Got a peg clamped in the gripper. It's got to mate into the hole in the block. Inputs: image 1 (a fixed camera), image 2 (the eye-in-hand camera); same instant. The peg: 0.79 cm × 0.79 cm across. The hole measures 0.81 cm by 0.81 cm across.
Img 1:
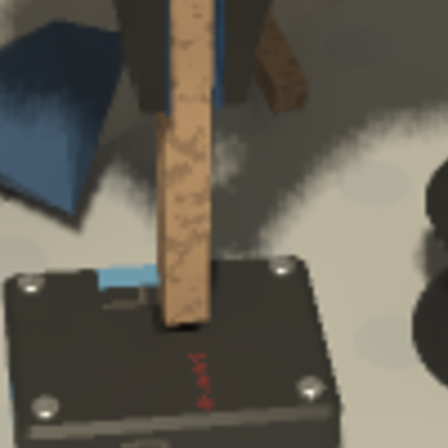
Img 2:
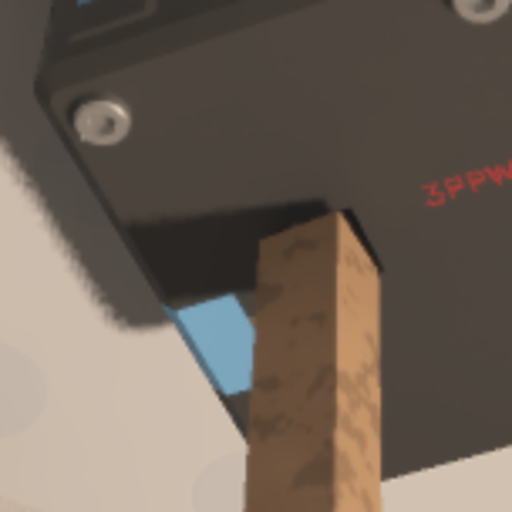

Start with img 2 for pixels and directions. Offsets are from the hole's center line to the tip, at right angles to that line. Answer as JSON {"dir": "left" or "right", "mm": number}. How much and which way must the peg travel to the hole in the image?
{"dir": "right", "mm": 0.6}

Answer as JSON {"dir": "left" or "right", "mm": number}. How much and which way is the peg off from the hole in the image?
{"dir": "left", "mm": 0.6}

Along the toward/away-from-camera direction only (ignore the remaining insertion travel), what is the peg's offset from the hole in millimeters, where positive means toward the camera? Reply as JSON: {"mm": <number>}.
{"mm": 1.4}

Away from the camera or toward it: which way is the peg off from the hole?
toward

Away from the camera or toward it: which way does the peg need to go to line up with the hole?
away

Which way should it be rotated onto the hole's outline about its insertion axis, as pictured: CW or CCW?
CW

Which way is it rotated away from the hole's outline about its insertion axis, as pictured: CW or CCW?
CCW
